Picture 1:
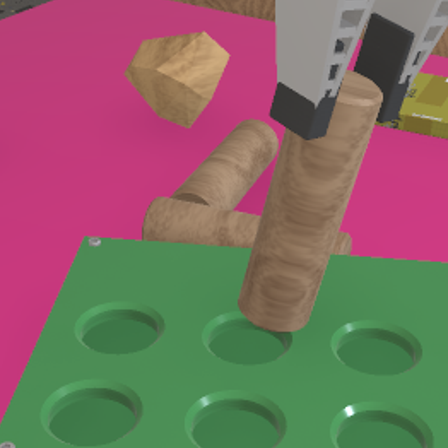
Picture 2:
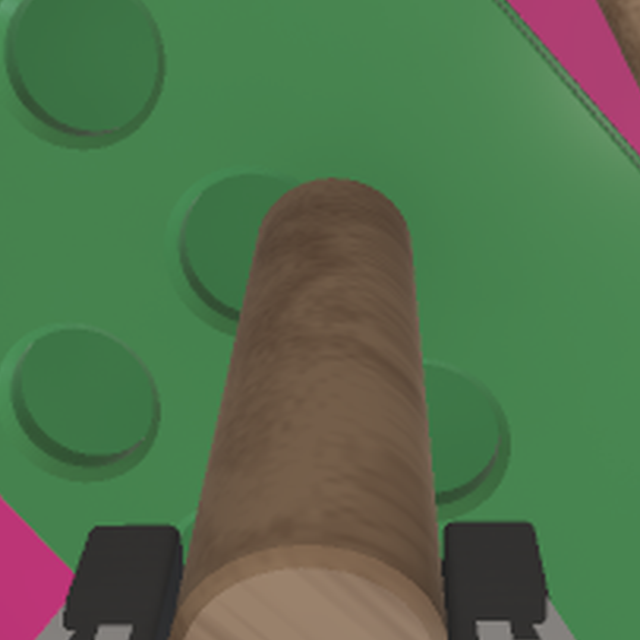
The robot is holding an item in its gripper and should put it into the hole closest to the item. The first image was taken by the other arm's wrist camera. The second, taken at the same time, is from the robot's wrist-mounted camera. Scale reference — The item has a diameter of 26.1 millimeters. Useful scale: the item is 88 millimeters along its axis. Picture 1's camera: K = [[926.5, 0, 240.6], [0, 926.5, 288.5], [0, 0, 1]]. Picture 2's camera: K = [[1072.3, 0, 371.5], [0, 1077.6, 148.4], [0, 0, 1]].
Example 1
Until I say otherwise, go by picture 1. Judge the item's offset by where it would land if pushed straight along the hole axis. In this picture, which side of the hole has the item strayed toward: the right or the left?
It has strayed toward the right.

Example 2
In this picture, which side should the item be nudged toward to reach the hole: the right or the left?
It should be nudged toward the left.

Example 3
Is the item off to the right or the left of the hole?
It's off to the right.

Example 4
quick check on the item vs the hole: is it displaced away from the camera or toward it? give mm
away from the camera, 12.5 mm

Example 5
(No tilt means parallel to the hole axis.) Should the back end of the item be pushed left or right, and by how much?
Left, 11.0°

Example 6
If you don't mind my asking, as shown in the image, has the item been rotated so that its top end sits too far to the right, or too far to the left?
Its top end sits 11.0° too far to the right.

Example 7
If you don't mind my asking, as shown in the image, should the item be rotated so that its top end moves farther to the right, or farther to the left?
Its top end should move 11.0° farther to the left.
